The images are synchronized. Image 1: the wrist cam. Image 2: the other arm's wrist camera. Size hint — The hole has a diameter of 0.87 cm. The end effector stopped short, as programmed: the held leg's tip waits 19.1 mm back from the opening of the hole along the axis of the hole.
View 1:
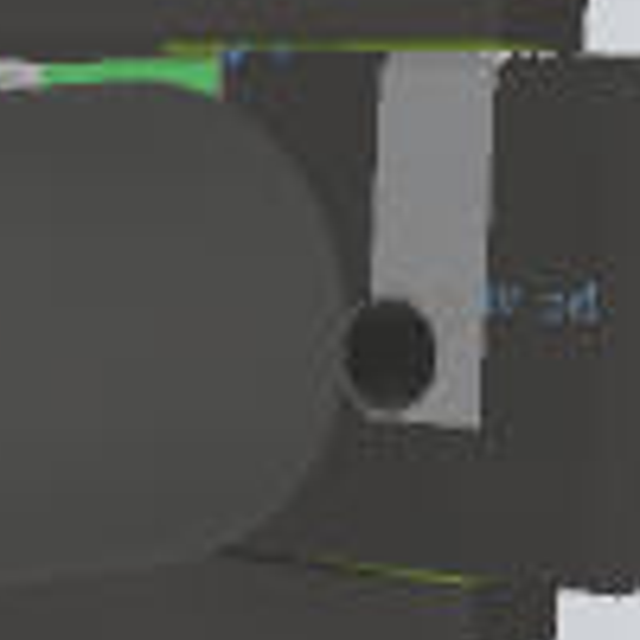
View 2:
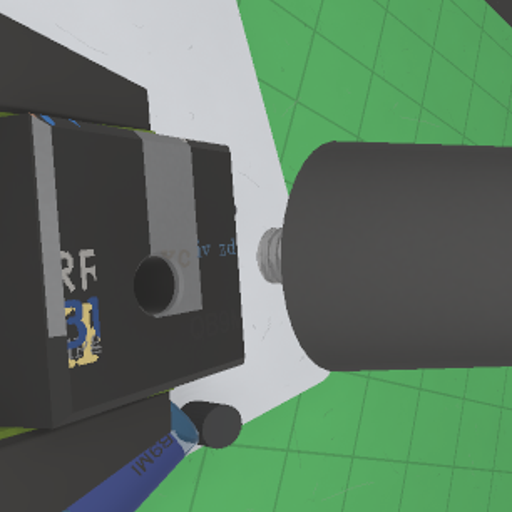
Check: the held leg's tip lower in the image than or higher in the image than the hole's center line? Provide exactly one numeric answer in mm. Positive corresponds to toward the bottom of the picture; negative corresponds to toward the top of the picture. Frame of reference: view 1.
-3

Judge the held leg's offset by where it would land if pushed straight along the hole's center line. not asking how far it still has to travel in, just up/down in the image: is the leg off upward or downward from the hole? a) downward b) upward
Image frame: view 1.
b

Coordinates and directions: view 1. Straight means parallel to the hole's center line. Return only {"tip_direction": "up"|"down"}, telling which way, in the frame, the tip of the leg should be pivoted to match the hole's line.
{"tip_direction": "down"}

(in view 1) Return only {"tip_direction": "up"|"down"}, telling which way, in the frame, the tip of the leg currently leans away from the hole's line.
{"tip_direction": "up"}
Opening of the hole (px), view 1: (382,355)
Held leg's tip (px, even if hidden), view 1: (235,312)
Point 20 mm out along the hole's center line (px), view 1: (224,362)
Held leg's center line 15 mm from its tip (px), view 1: (99,326)
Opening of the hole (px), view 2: (160,284)
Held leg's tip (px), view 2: (272,255)
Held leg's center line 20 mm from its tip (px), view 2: (407,256)
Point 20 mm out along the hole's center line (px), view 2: (279,279)
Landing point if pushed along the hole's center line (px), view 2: (159,261)
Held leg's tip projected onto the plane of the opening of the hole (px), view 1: (386,309)

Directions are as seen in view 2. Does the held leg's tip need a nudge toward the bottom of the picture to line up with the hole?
Yes

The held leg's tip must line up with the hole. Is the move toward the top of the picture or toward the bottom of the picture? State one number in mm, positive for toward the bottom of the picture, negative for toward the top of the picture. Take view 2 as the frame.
3
